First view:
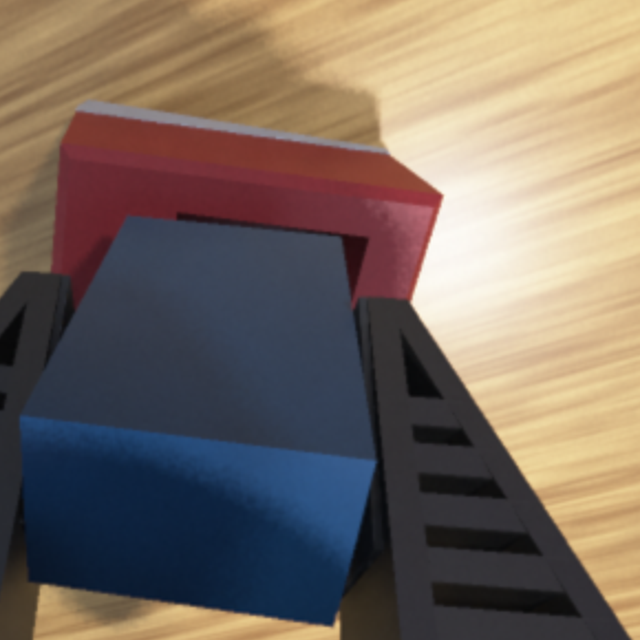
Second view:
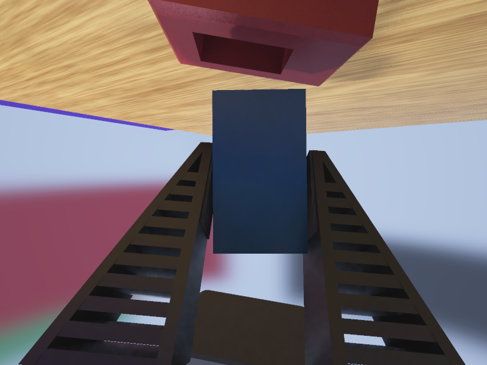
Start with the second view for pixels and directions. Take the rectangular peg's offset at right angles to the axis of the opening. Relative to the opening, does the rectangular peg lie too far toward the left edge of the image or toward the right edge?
It lies too far toward the right edge.
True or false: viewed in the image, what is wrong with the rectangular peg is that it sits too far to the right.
True
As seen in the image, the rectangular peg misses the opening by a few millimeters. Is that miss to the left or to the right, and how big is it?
To the right, 7 mm
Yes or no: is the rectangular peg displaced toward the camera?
No
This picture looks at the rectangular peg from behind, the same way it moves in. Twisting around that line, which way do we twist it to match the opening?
Clockwise.
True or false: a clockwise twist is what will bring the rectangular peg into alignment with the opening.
True
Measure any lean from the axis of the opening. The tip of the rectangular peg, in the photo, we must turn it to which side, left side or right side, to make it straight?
right
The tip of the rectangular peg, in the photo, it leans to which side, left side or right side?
left
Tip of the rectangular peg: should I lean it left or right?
Right.
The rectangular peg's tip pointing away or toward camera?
away
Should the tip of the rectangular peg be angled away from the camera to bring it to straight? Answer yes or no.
no
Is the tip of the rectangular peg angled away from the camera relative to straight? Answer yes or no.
yes
